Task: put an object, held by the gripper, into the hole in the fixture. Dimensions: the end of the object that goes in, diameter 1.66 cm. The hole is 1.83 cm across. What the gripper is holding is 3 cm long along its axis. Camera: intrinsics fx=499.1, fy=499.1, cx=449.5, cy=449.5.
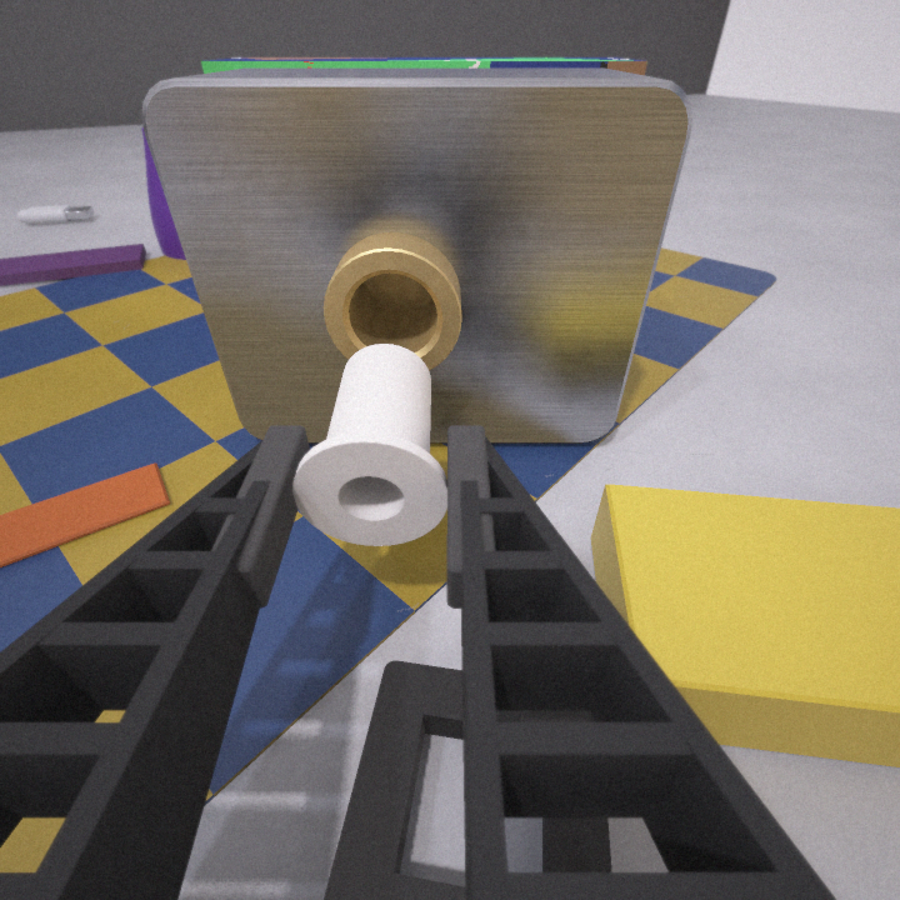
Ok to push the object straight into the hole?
Not yet. Tilt the object's tail end 3 deg toward the viewer, pivoting on its tip. Shift the object 1.3 mm to the left and 5.6 mm toward the viewer. Then guide it straight in.

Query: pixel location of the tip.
(387, 382)

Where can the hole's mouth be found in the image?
(392, 319)

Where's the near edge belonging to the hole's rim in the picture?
(400, 276)

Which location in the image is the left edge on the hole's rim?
(348, 309)

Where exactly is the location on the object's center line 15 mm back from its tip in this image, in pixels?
(380, 434)

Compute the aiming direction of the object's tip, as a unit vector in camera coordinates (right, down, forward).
[-0.01, -0.68, 0.74]

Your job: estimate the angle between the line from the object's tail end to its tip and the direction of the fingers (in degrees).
3

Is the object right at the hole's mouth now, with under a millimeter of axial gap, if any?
no

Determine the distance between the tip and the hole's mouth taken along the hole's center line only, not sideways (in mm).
14.8

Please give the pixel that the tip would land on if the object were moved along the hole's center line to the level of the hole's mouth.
(394, 345)

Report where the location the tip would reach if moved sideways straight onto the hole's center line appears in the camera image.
(385, 355)
